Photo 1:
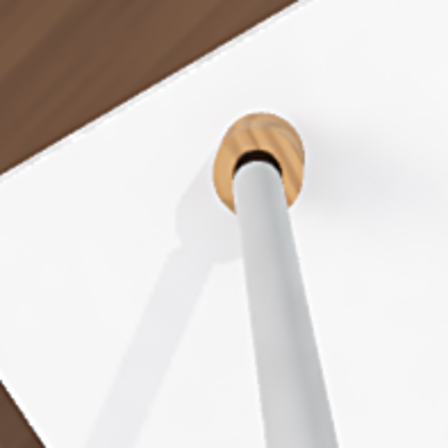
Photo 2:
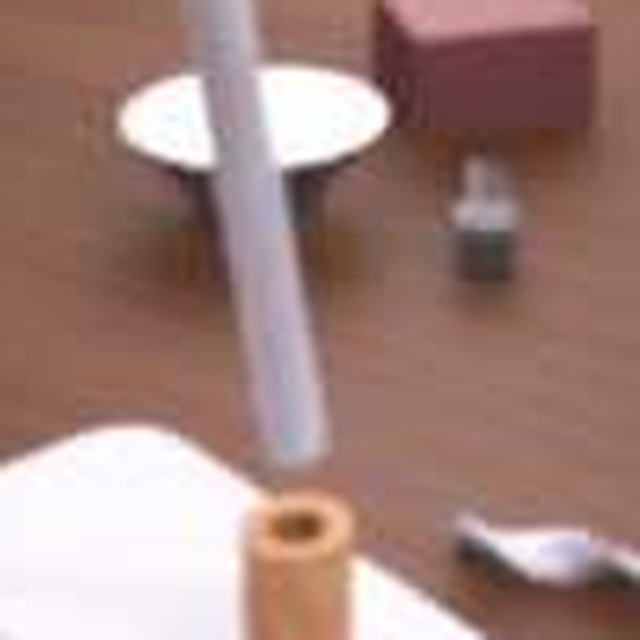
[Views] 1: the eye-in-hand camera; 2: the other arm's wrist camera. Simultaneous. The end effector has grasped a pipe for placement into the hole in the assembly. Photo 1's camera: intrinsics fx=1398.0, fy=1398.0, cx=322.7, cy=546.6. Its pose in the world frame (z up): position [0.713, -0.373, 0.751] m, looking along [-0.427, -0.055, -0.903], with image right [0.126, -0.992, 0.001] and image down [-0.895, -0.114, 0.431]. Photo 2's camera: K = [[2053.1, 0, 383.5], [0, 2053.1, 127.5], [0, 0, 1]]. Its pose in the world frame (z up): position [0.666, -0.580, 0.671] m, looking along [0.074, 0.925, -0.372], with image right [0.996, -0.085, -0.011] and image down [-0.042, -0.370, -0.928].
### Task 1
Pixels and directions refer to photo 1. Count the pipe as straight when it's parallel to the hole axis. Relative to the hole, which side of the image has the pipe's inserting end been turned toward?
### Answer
Left

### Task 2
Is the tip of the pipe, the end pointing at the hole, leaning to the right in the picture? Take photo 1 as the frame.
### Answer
No

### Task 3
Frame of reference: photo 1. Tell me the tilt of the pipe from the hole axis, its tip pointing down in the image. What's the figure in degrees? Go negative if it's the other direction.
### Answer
-8

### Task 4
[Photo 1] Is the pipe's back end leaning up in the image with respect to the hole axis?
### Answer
no
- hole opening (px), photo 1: (257, 174)
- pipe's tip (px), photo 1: (257, 186)
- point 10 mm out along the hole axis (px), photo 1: (255, 188)
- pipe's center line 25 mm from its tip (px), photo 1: (268, 250)
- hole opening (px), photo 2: (295, 525)
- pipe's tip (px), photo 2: (297, 447)
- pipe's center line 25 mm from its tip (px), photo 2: (264, 270)
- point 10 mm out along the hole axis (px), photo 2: (292, 453)
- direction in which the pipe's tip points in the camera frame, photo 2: [0.13, 0.87, 0.48]
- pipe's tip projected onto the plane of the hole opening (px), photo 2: (299, 527)
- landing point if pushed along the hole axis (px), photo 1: (260, 171)

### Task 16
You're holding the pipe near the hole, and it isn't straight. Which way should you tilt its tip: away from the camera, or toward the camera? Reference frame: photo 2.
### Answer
toward

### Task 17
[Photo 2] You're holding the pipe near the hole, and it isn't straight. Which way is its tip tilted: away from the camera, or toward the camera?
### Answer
away
